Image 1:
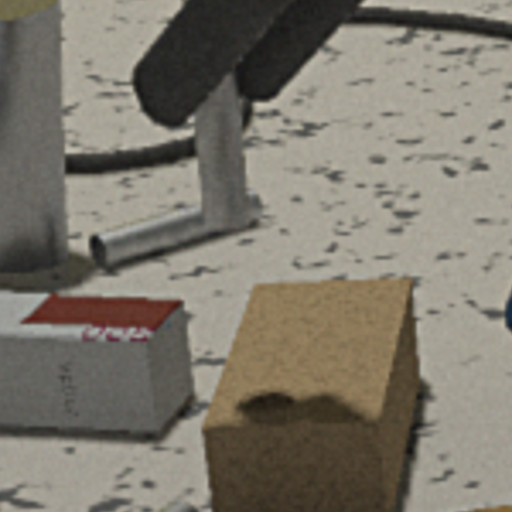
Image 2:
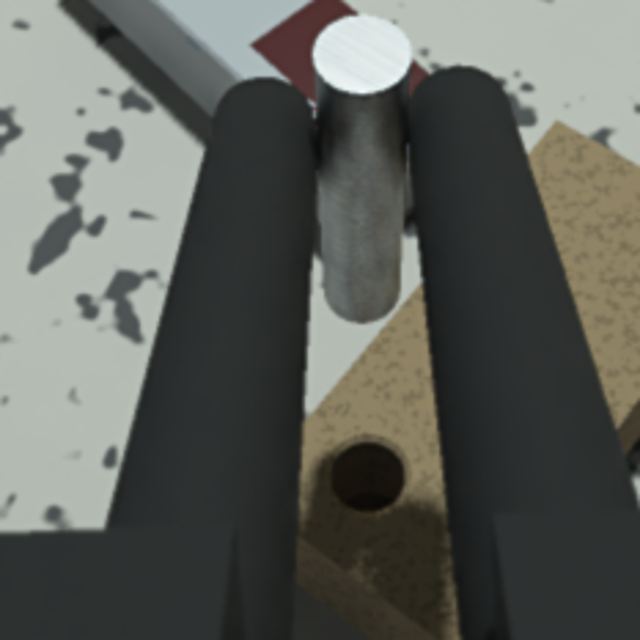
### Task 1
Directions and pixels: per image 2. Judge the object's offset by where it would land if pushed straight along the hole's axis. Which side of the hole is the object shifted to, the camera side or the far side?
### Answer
The far side, 8.4 mm.
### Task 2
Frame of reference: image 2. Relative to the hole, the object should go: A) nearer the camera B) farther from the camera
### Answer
A
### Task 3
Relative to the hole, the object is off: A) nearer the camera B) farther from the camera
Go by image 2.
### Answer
B
